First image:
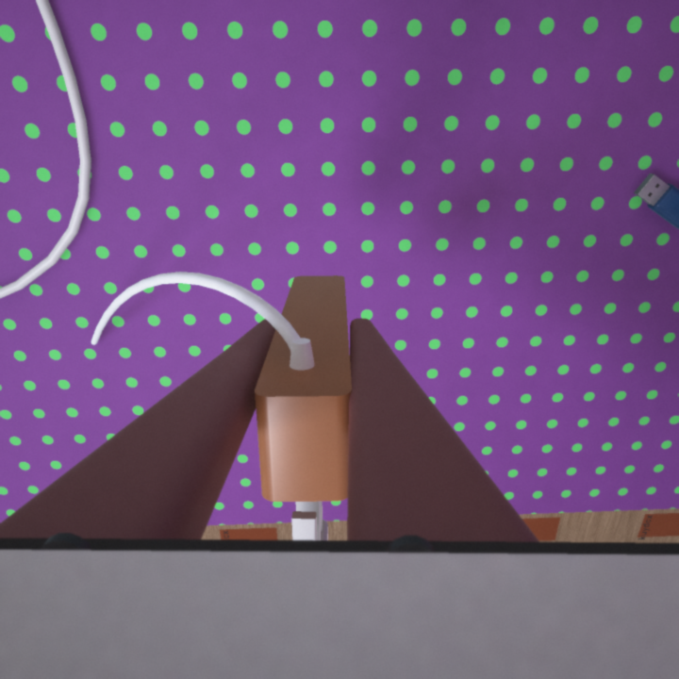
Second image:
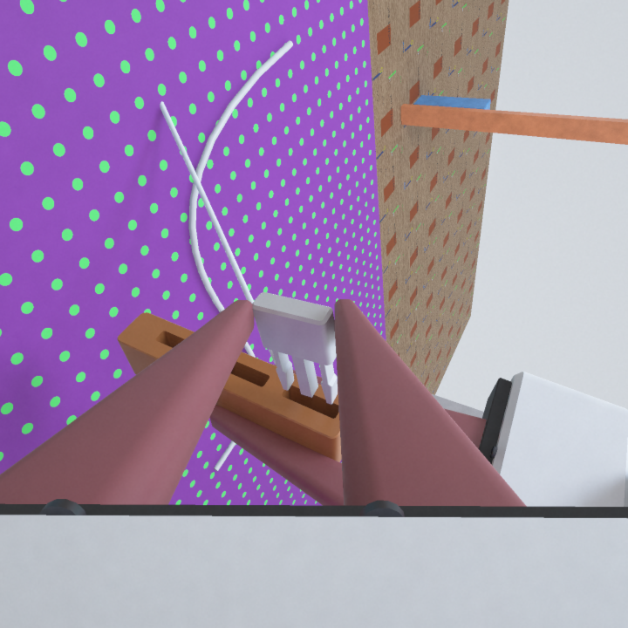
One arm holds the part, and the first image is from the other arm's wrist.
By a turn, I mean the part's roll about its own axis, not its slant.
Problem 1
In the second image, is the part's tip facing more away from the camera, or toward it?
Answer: away
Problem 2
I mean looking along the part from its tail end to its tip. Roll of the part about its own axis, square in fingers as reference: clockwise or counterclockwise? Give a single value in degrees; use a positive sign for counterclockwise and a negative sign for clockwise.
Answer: -25
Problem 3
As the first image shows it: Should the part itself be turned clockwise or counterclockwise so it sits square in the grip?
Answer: clockwise
